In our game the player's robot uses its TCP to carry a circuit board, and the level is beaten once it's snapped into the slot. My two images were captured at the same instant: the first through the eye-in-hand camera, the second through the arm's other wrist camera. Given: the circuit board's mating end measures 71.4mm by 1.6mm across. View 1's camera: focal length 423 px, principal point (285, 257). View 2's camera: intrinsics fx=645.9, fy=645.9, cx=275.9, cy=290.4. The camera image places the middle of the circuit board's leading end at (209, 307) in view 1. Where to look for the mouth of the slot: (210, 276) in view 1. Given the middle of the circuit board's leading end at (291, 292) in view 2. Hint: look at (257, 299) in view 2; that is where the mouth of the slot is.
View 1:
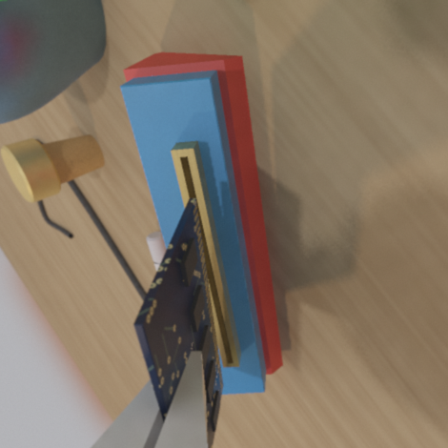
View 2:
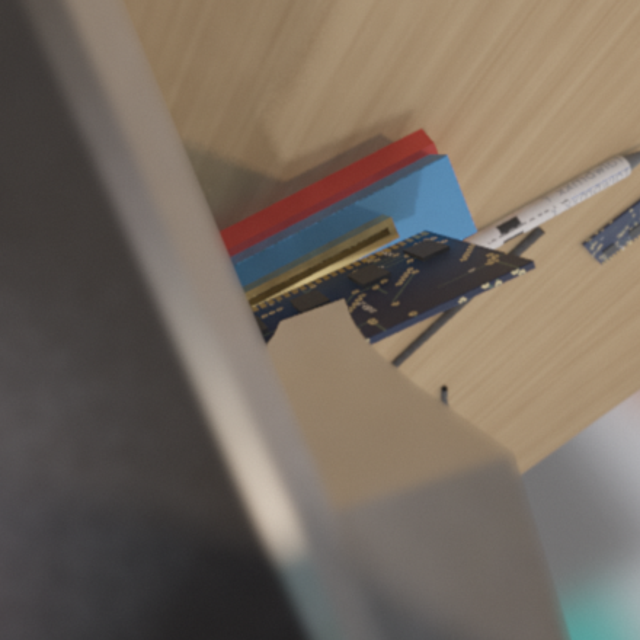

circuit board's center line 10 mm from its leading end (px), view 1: (203, 332)
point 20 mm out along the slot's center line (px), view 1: (198, 322)
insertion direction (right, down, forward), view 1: [0.01, -0.54, 0.84]
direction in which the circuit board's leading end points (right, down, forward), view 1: [0.03, -0.59, 0.81]
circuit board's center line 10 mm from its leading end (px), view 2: (304, 302)
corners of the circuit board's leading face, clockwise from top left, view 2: (153, 350), (419, 232), (421, 238), (156, 356)
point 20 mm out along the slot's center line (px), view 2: (272, 321)
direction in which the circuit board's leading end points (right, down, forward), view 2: [-0.24, -0.22, 0.95]
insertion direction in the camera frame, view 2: [-0.18, -0.22, 0.96]
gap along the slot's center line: 4.5 mm
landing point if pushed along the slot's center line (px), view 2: (288, 288)
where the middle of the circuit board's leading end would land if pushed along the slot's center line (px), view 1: (211, 297)
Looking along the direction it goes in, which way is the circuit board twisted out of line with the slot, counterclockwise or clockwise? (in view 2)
It's twisted 5° clockwise out of line.
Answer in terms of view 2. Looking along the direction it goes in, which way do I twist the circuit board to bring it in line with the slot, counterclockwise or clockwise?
Twist it 5° counterclockwise.
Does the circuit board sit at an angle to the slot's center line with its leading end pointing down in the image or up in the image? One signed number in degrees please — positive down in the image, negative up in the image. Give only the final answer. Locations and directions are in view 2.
0
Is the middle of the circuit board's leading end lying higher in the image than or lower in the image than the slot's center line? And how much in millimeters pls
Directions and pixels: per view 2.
2.4 mm higher
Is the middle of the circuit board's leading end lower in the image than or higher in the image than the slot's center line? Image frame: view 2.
higher
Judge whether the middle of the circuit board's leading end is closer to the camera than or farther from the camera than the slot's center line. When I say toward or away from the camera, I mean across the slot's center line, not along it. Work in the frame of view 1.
farther
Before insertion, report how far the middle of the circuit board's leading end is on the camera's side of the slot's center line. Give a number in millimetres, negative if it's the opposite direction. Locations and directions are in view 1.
-7.5
